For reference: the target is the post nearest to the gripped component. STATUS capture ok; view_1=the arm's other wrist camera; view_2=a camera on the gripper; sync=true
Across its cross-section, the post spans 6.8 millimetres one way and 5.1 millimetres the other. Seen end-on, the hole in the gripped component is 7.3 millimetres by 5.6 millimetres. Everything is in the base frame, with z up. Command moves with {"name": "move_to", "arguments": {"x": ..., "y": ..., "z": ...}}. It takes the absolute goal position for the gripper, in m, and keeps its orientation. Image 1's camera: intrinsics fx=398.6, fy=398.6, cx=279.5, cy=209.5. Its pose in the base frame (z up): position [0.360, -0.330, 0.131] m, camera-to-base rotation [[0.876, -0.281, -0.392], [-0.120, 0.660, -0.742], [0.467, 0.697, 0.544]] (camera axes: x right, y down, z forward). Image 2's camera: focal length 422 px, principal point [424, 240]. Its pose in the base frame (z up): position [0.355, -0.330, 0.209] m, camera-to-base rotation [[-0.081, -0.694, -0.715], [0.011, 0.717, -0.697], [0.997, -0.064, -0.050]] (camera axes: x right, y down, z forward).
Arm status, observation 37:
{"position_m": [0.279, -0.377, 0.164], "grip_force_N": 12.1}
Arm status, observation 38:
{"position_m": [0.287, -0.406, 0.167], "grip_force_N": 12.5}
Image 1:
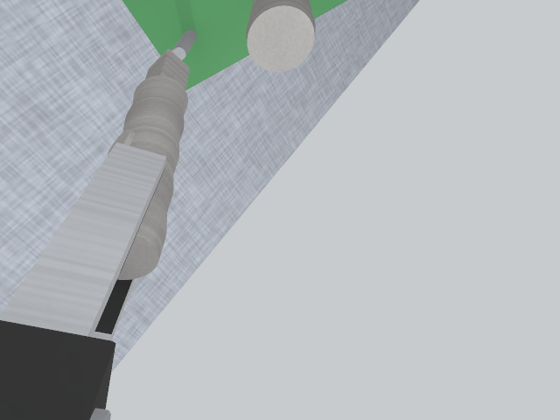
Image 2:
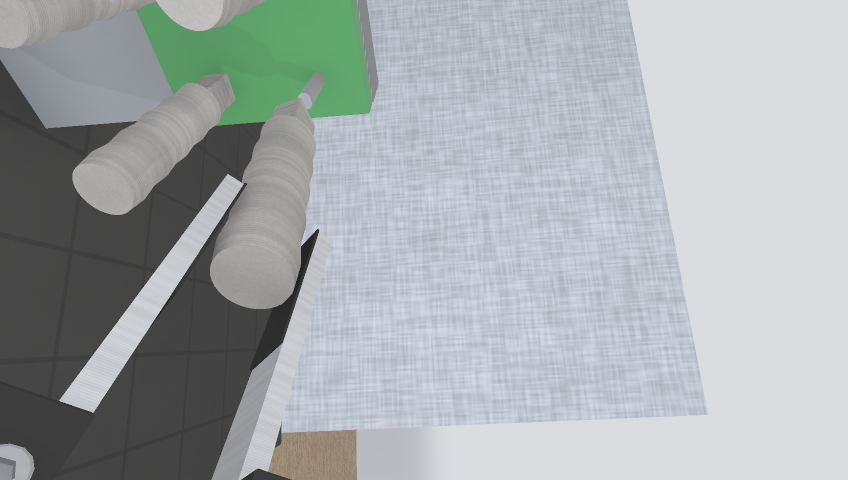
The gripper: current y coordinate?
-0.406
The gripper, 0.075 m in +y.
{"name": "move_to", "arguments": {"x": 0.287, "y": -0.331, "z": 0.167}}
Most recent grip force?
12.5 N
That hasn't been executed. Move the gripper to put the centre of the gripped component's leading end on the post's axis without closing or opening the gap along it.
{"name": "move_to", "arguments": {"x": 0.287, "y": -0.406, "z": 0.167}}
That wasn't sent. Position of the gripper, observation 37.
[0.279, -0.377, 0.164]
